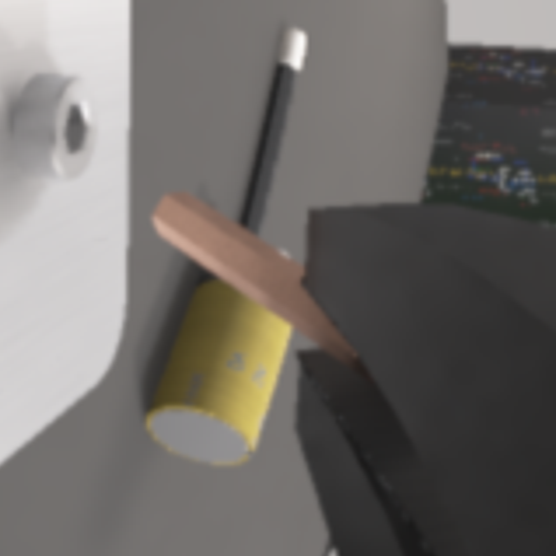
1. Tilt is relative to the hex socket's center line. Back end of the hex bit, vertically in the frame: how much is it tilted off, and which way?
18.1°, down
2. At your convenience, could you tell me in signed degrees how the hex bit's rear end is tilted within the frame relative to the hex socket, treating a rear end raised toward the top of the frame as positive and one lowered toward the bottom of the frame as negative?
-18.1°
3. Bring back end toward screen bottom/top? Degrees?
Toward screen top, 18.1°
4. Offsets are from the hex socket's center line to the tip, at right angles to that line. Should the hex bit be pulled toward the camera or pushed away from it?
pulled
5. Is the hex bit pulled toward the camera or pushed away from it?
pushed
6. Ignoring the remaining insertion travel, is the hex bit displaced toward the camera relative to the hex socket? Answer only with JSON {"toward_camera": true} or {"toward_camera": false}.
{"toward_camera": false}
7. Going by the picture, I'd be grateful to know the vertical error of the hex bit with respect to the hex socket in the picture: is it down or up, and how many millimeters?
Down, 8 mm
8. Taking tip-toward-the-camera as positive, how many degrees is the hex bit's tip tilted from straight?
-29.4 degrees
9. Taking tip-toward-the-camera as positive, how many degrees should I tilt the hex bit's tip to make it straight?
29.4 degrees
